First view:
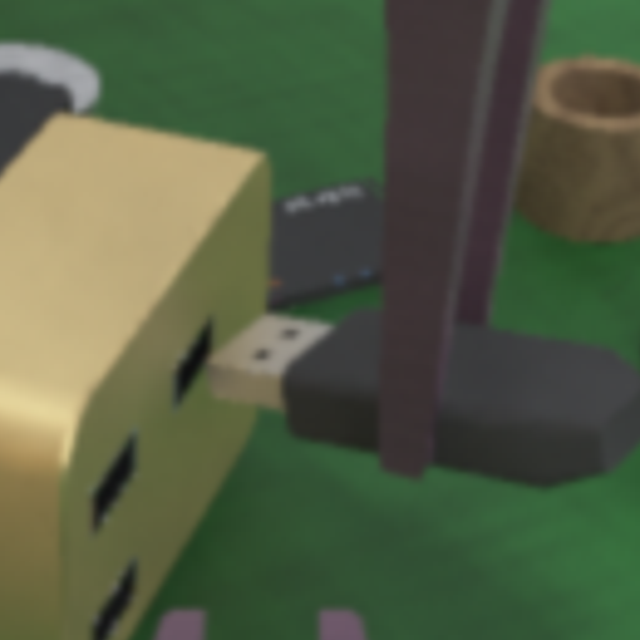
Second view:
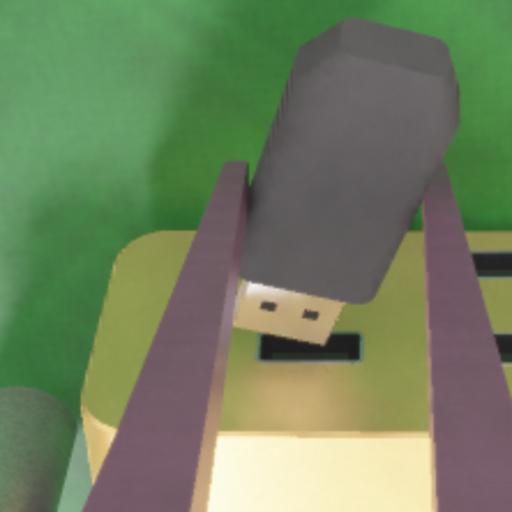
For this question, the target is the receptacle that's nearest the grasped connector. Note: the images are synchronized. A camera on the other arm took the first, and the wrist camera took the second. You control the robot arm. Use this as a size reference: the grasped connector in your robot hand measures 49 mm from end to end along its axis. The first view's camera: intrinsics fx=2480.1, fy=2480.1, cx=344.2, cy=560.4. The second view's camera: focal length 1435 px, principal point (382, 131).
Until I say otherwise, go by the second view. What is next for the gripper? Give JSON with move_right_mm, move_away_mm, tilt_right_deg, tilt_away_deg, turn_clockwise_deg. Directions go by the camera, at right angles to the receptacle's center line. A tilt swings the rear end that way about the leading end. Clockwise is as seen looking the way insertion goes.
{"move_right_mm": 3.6, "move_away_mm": -0.4, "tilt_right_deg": -15, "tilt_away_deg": 14, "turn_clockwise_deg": 0}

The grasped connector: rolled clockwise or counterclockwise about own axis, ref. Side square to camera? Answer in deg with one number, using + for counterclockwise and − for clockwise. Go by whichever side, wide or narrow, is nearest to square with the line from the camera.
14
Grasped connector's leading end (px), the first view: (238, 354)
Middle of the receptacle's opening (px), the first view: (192, 363)
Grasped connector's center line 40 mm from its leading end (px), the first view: (549, 412)
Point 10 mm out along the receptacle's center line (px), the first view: (278, 381)
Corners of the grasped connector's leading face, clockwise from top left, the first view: (203, 361), (265, 313), (271, 348), (210, 397)
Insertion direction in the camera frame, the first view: [-0.96, -0.22, 0.20]
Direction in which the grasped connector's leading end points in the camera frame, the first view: [-0.83, -0.19, 0.53]
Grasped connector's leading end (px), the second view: (280, 322)
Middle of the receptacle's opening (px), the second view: (310, 347)
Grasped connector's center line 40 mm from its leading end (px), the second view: (369, 108)
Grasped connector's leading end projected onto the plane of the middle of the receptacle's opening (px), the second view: (281, 346)
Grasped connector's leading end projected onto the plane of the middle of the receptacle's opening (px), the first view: (203, 347)
